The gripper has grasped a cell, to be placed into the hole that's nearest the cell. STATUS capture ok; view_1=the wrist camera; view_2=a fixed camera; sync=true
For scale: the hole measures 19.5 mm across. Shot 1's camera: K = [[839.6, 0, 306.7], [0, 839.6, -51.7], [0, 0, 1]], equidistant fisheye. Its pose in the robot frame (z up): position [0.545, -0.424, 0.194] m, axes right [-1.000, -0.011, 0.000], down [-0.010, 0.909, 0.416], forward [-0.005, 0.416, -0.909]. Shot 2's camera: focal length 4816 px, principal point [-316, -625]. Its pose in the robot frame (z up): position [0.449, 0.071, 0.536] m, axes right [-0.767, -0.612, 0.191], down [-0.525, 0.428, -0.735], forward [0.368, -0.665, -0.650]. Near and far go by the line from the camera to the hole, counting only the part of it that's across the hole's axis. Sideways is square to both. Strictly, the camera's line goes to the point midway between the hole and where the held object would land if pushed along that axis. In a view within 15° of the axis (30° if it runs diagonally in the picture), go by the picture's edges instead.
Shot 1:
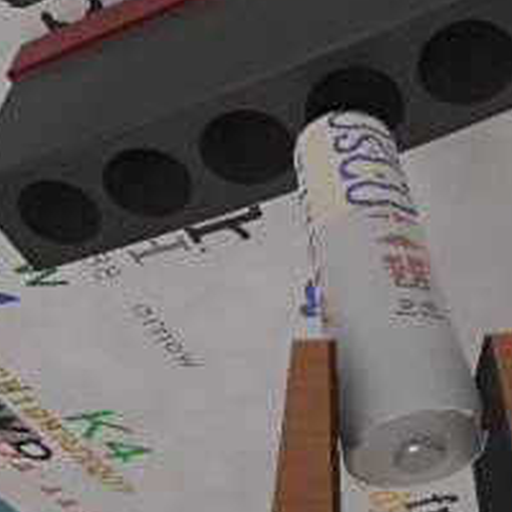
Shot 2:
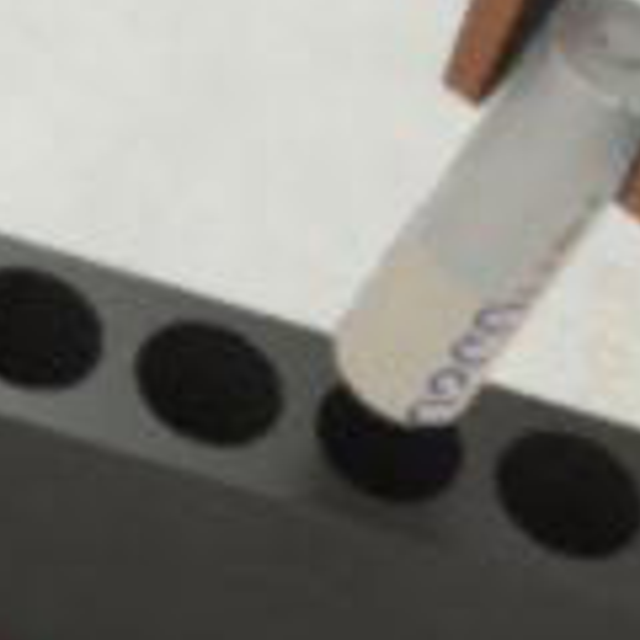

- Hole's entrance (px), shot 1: [354, 108]
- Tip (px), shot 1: [343, 151]
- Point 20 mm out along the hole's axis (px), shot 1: [360, 174]
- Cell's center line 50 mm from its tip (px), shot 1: [396, 363]
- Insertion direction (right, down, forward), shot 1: [0.00, -0.42, 0.91]
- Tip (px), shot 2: [401, 363]
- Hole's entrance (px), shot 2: [389, 438]
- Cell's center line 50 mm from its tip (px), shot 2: [569, 125]
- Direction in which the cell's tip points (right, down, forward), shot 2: [-0.30, 0.69, 0.66]
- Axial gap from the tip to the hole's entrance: 13.3 mm
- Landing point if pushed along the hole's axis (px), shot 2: [371, 426]
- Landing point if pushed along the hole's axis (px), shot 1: [341, 109]

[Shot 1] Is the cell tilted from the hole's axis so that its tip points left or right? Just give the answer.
Left

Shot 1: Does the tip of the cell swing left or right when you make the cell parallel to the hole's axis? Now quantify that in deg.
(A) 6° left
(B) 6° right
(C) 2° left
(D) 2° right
B

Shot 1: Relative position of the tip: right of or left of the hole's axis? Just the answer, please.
Left

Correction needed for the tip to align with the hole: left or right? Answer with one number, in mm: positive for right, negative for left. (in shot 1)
2.6

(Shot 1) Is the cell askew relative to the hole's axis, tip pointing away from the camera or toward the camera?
Away

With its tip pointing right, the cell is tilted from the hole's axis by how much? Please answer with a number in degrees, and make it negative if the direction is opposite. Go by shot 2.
-6

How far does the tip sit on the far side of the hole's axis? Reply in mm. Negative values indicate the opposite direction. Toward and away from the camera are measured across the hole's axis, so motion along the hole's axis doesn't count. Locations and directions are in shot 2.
0.4
